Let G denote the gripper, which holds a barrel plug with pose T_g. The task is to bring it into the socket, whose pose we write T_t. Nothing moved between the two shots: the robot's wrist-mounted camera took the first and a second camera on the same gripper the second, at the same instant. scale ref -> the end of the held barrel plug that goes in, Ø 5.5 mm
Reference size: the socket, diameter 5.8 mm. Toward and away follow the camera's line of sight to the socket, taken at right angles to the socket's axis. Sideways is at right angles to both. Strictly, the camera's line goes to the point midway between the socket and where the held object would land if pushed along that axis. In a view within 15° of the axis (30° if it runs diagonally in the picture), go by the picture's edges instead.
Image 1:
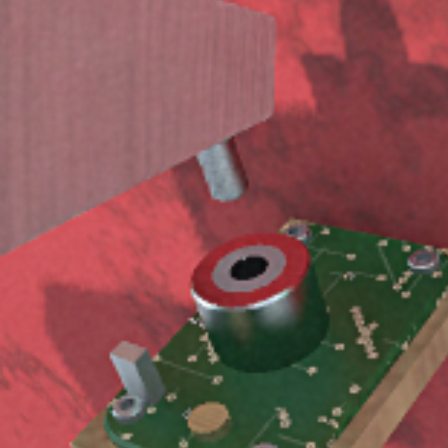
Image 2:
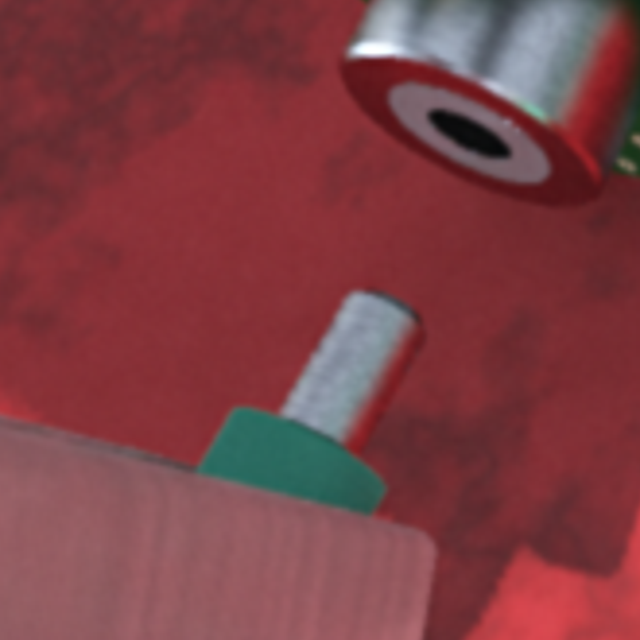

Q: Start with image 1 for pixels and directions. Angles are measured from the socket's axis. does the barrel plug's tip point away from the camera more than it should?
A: yes

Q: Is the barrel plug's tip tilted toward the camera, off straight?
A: No.

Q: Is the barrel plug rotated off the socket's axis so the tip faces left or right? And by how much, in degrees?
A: 2.1 degrees right
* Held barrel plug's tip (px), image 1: (231, 192)
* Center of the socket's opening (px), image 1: (249, 268)
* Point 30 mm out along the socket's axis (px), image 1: (190, 83)
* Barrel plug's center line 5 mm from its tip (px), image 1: (220, 163)
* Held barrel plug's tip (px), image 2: (393, 306)
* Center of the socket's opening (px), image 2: (469, 134)
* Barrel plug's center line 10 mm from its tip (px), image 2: (317, 438)
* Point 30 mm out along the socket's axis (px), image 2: (268, 547)
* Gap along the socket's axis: 12 mm
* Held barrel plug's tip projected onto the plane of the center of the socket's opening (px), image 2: (473, 142)
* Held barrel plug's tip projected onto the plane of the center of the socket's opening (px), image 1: (254, 264)

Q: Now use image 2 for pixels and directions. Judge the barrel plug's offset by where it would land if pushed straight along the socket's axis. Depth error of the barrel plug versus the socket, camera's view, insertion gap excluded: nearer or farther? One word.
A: farther

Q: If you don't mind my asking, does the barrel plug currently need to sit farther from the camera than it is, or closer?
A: closer

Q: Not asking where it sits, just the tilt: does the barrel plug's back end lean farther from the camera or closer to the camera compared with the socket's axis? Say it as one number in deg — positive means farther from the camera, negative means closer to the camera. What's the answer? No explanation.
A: -2.2

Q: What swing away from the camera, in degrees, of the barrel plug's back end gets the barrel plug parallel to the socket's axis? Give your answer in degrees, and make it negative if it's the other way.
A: 2.2

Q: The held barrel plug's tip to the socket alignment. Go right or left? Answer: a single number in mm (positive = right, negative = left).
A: 0
